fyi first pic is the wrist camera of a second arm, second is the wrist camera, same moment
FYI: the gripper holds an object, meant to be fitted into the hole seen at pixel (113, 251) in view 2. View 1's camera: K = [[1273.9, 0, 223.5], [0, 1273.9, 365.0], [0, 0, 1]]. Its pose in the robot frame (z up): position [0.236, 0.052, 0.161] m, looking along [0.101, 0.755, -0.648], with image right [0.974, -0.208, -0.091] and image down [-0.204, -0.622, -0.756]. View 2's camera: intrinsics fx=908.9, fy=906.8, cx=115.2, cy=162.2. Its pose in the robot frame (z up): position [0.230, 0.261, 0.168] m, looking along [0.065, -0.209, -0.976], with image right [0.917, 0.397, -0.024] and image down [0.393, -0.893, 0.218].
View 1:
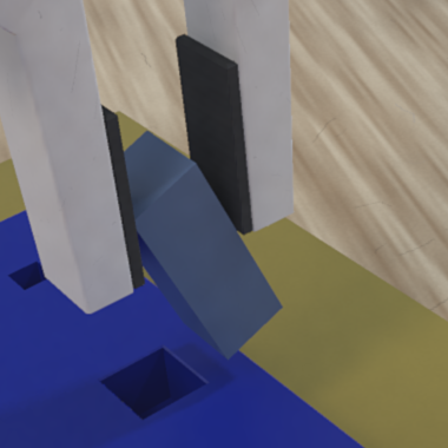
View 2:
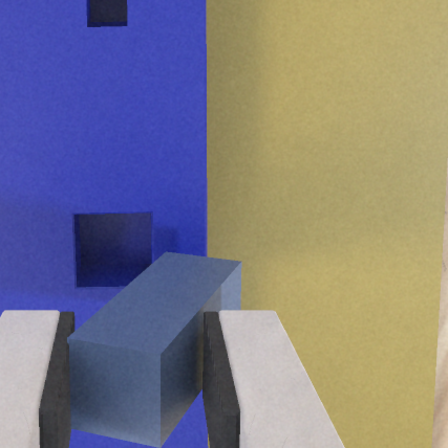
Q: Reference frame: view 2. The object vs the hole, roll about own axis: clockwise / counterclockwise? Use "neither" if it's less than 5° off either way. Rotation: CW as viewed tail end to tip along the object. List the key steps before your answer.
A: Across its tip, its midline runs from [165, 288] to [240, 299]
Matched to the hole, that would run from [165, 288] to [240, 298]
So it's rolled about 1° clockwise
Answer: neither
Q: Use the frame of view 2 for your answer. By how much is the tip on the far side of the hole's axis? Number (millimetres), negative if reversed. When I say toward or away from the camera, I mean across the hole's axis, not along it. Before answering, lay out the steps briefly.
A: View 2: tip at [202, 293], hole at [113, 251]
View 1: tip at [232, 315], hole at [152, 381]
Let g be the gap along the axis, d the offset away from view 2's camera, and s the offset to the right in view 2
s ≈ 14.3 mm
In view 2 it looks 5.6 mm out along the axis: 0.31 g + 0.94 d - 0.14 s = 5.6
In view 1 it looks 8.6 mm out along the axis: 0.76 g - 0.56 d + 0.33 s = 8.6
Solving: g = 8.9 mm, d = 5.2 mm
Answer: +5.2
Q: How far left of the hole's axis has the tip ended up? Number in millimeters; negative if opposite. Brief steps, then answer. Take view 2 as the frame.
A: Tip at [202, 293], hole at [113, 251]
Gap along the axis ≈ 8.9 mm
Pushed straight in, it lands at [199, 275]
Its miss has a component of 83.9 px right
Scale that way ≈ 5.87 px/mm
Offset = 83.9 / 5.87 = 14.3 mm
Answer: -14.3
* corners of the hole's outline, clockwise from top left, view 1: [99, 379], [162, 345], [206, 382], [142, 418]
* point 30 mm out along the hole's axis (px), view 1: [128, 235]
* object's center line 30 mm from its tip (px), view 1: [157, 202]
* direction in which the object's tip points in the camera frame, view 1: [0.38, 0.53, 0.76]
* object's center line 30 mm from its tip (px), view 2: [132, 371]
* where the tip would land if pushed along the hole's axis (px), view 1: [237, 355]
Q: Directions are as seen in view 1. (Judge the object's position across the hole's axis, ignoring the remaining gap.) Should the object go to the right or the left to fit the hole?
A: It should go to the left.
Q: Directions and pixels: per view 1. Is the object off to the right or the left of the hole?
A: It's off to the right.
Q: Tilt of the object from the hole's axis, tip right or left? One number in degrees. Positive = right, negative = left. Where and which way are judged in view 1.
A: +19
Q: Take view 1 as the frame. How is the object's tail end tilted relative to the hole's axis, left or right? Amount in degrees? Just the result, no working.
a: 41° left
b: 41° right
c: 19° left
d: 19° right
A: c
